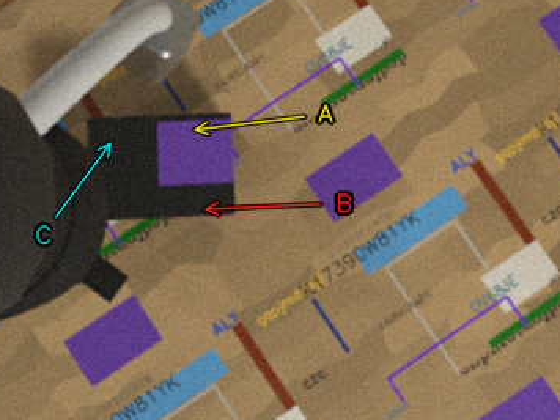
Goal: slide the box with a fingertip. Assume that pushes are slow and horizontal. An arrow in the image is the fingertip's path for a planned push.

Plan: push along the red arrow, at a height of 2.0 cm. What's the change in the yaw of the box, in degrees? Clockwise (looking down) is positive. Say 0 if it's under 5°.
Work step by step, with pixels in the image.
The push goes from (320, 204) to (205, 209).
In the image, it goes mostly left.
The center of mass is at (163, 168).
The push's line passes below the center of mass.
Pushing left, below the center of mass, turns it clockwise.
Answer: 19
